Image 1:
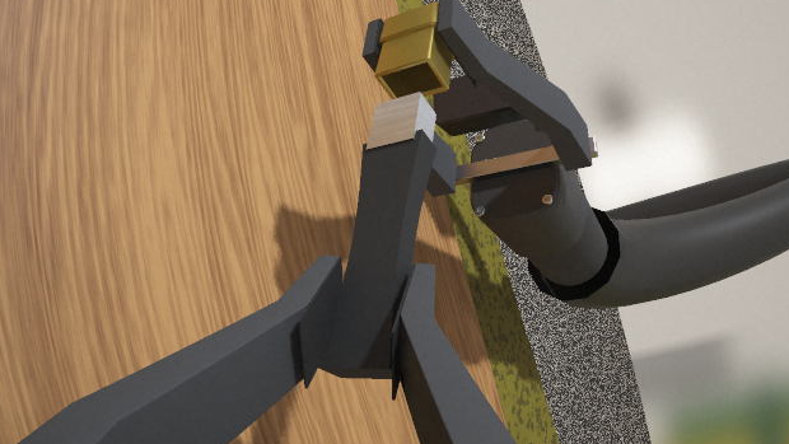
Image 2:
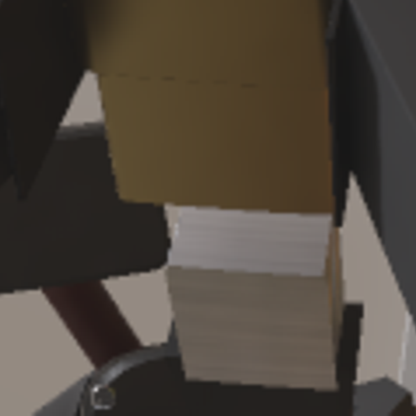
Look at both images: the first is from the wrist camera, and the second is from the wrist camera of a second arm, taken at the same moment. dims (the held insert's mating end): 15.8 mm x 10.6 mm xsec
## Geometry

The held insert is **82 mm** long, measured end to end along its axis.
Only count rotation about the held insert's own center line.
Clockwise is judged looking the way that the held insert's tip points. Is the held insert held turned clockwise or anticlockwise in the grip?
Anticlockwise
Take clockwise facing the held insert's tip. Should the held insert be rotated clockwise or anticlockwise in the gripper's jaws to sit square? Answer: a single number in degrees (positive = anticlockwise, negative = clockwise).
25
